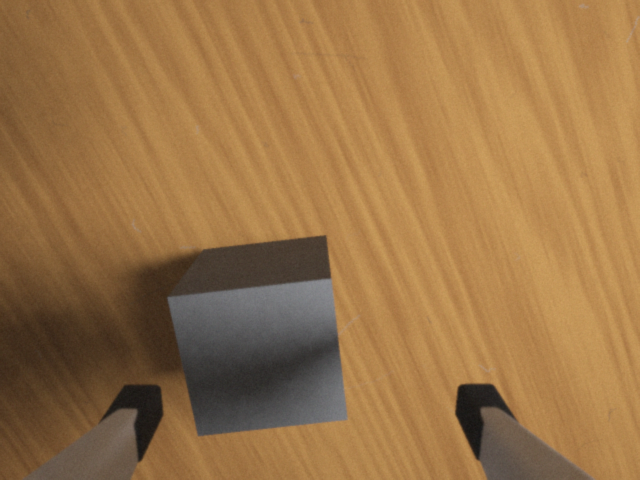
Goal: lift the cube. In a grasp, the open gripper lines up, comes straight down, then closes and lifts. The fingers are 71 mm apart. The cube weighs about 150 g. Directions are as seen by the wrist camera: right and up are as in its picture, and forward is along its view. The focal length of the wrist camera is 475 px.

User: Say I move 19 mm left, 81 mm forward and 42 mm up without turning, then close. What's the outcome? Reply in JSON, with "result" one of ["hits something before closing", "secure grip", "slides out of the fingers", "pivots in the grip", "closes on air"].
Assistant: {"result": "slides out of the fingers"}
